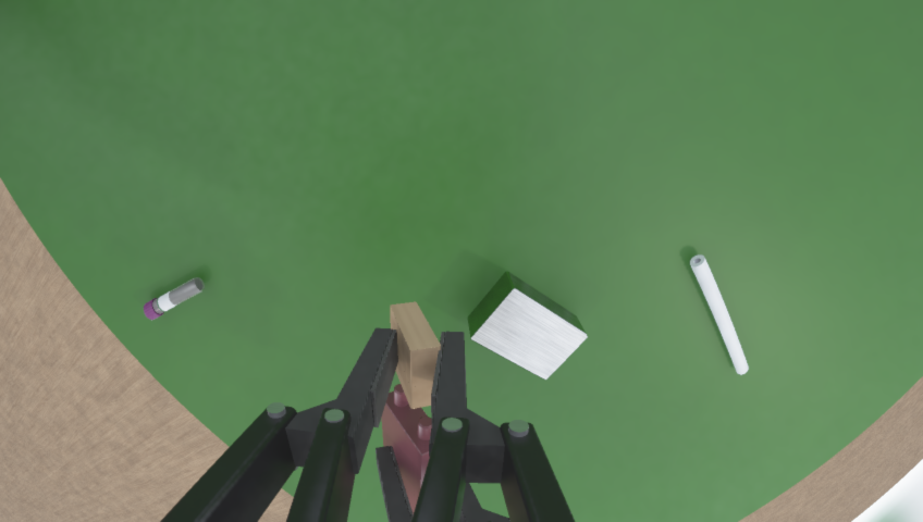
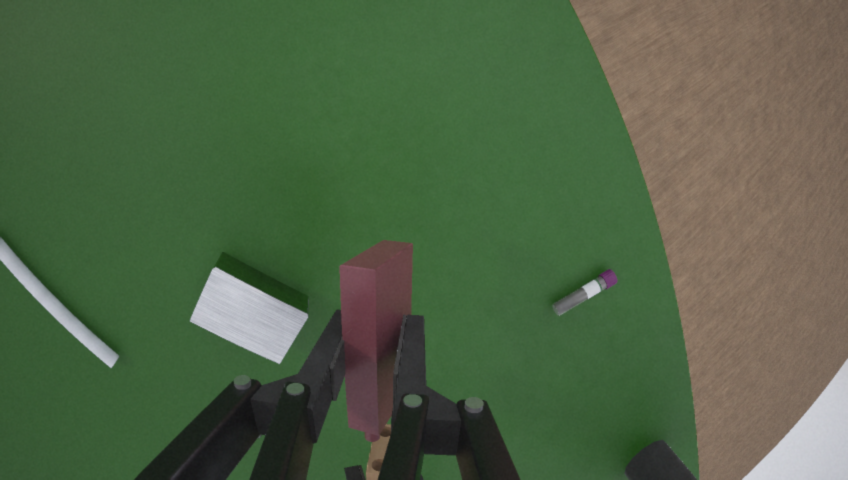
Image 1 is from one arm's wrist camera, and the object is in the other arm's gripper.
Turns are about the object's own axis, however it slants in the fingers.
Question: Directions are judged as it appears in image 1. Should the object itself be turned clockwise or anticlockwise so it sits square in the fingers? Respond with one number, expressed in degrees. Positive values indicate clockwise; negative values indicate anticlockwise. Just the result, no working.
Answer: 15
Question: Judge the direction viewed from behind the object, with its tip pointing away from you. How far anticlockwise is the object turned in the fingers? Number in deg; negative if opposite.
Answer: -15
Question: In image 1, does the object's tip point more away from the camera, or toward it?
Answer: Toward
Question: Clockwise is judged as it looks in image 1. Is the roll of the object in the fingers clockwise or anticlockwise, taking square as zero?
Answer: Anticlockwise
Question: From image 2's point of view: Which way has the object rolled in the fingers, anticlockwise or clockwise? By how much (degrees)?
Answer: Clockwise, 15°
